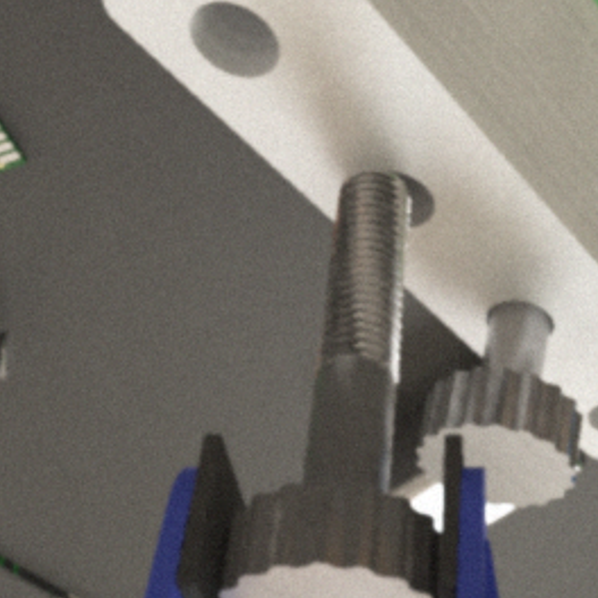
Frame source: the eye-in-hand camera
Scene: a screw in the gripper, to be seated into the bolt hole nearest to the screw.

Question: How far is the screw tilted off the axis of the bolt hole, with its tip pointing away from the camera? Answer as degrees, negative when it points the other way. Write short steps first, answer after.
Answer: If it were straight, the screw would be seen about 48° from end-on
It's seen about 40° from end-on
Its back end leans 48 - 40 = 8° towards the camera, so its tip points away from the camera
Answer: 8

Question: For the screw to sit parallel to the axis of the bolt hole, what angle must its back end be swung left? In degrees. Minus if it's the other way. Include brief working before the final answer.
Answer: Tip at (374, 194)
50 mm back along its center line: (344, 489)
If it were straight, that would be at (292, 511)
The difference has a component of 45.0 px right
At about 8.81 px/mm, that's 45.0 / 8.81 = 5.1 mm
Its back end leans asin(5.1 / 50) = 6° that way, so its tip points left
Answer: 6

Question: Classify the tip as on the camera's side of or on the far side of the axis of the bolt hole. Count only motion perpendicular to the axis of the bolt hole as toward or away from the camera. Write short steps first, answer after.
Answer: Tip at (374, 194), bolt hole at (396, 200)
Gap along the axis ≈ 2.1 mm
Pushed straight in, it lands at (377, 183)
Its miss has a component of 10.9 px towards the camera
Scale that way ≈ 4.92 px/mm
Offset = 10.9 / 4.92 = 2.2 mm
Answer: camera's side
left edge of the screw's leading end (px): (340, 186)
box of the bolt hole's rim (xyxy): [357, 171, 435, 227]
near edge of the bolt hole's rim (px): (403, 173)
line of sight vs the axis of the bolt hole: 48°
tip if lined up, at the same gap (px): (393, 211)
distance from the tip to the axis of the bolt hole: 3.7 mm
